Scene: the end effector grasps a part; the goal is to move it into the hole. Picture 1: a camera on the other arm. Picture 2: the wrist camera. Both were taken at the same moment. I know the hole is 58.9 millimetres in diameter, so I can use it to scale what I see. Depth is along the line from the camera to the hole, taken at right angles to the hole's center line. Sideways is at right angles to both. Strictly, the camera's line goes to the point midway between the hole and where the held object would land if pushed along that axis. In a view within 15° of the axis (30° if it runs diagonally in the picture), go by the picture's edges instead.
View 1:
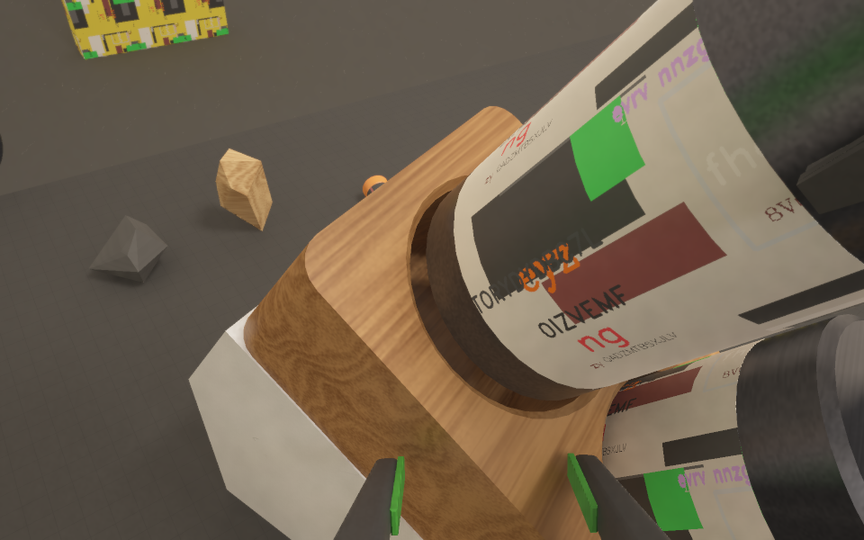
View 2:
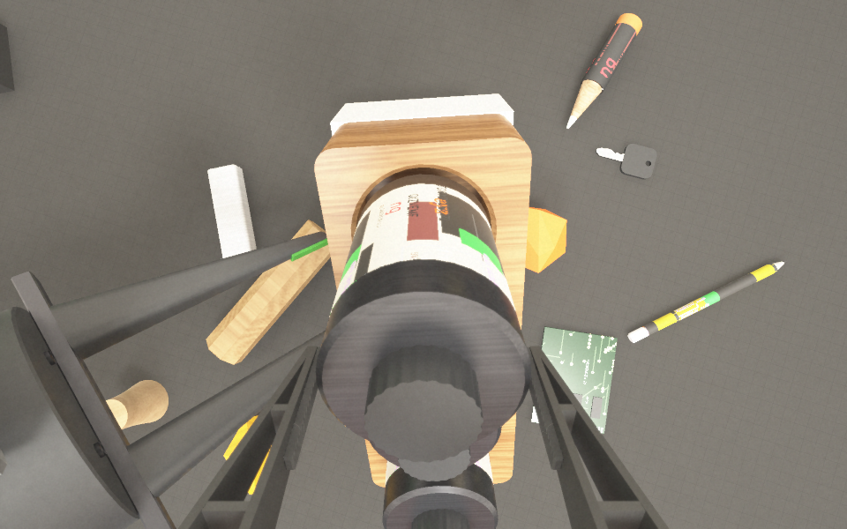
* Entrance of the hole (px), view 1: [520, 287]
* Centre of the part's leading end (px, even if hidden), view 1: [523, 284]
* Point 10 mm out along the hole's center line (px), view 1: [548, 271]
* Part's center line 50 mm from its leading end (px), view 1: [704, 178]
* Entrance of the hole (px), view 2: [423, 235]
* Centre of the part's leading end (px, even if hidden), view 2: [423, 236]
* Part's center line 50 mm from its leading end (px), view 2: [423, 303]
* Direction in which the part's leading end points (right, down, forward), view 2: [0.00, -0.50, 0.87]
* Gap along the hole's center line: 1 mm
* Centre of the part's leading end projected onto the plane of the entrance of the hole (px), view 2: [423, 234]
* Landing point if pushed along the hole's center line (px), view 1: [519, 287]
